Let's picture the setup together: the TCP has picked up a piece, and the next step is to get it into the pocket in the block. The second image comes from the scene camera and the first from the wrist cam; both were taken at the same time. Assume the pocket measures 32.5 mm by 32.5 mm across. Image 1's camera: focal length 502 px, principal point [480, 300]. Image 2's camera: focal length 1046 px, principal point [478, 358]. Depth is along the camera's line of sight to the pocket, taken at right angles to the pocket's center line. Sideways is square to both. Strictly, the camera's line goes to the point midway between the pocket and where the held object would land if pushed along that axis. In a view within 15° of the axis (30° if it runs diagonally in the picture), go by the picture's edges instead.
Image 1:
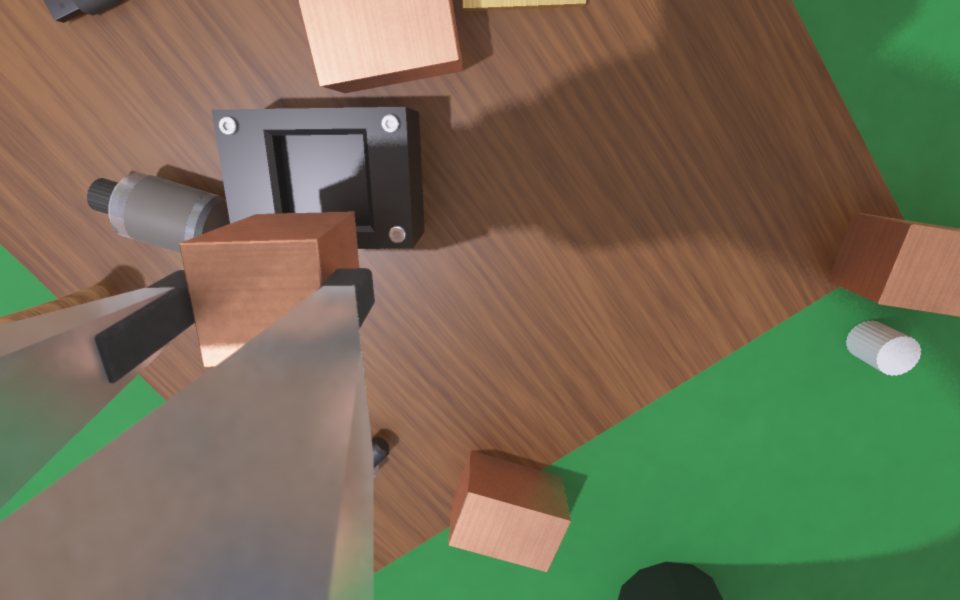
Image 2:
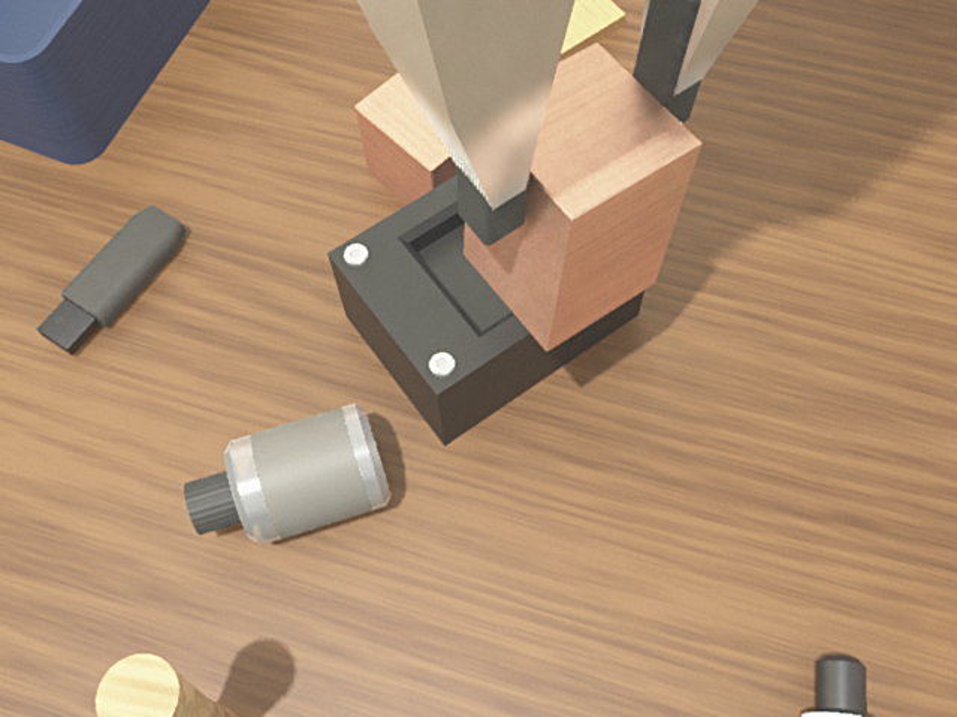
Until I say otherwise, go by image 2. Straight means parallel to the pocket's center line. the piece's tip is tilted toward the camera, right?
yes

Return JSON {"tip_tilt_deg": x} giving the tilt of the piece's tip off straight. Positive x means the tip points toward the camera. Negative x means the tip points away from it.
{"tip_tilt_deg": 3.1}

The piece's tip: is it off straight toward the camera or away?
Toward, by 3.1°.

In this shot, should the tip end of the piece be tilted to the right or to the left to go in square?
It should be tilted to the right.

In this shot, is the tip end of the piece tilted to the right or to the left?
It's tilted to the left.

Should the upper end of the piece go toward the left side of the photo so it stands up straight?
Yes

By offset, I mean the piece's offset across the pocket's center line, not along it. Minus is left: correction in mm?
-15.6 mm

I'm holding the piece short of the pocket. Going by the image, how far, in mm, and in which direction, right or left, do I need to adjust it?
15.6 mm, left

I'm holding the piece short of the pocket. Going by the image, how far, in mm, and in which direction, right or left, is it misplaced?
15.6 mm, right

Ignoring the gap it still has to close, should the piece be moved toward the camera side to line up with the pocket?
No

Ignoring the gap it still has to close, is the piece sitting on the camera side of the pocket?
Yes
